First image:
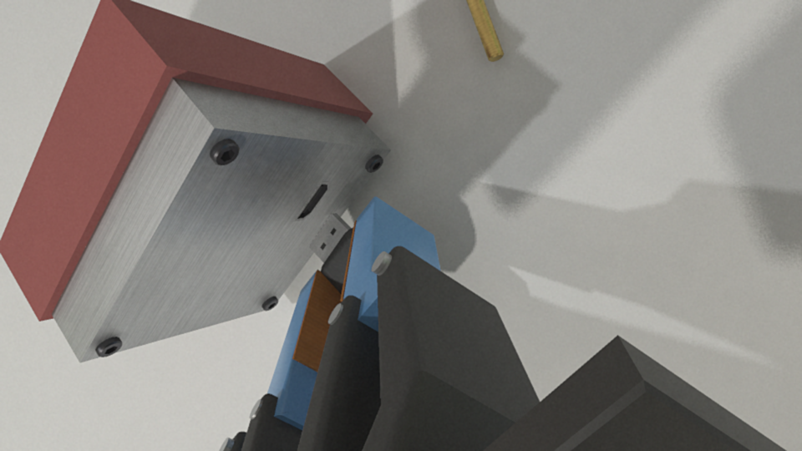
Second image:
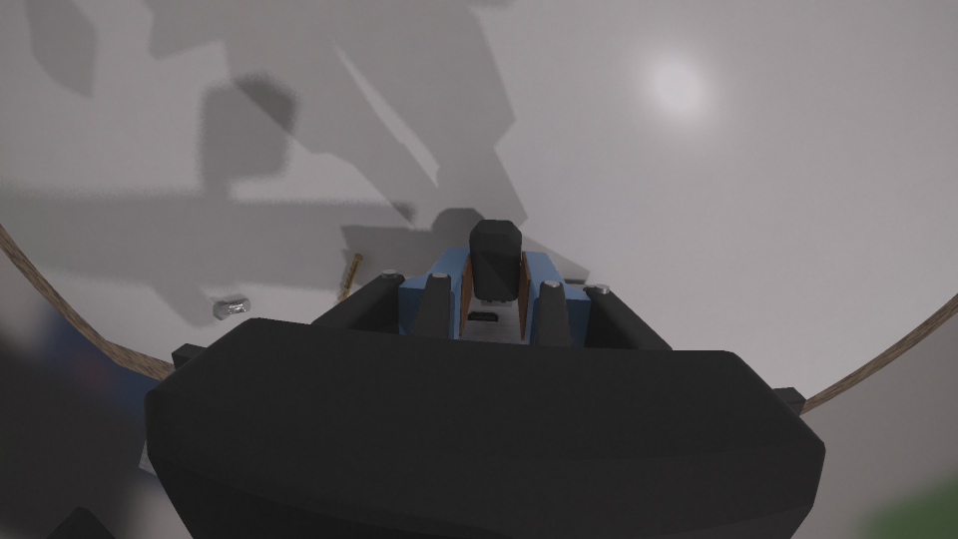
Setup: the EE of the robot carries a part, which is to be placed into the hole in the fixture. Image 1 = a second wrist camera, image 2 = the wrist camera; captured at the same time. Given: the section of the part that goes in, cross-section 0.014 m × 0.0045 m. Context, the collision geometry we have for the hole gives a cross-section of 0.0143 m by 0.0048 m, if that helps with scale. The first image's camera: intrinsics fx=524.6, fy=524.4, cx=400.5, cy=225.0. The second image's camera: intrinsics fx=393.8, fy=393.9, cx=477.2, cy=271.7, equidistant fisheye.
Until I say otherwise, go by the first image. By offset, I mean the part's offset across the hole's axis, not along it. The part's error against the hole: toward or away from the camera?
Away

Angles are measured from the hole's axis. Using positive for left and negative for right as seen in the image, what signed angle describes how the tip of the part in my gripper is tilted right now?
3°

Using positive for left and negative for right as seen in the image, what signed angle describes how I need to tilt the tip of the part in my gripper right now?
-3°

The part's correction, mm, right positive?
3.3 mm

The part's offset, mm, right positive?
-3.3 mm

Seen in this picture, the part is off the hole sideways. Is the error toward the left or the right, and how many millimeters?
Toward the left, 3.3 mm
